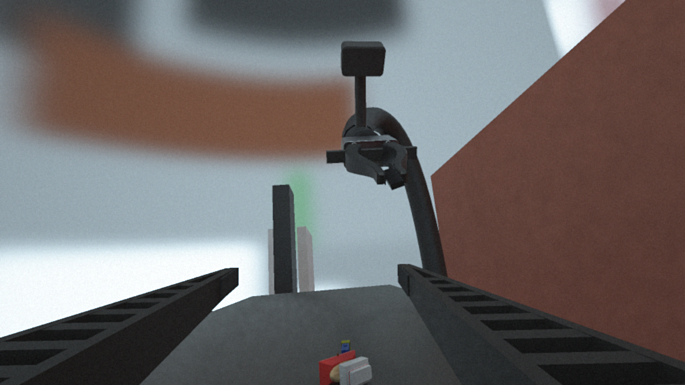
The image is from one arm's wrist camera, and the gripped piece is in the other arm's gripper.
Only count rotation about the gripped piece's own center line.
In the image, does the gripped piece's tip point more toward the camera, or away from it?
toward

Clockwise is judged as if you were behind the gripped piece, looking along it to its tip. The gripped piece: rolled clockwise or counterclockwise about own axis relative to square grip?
clockwise
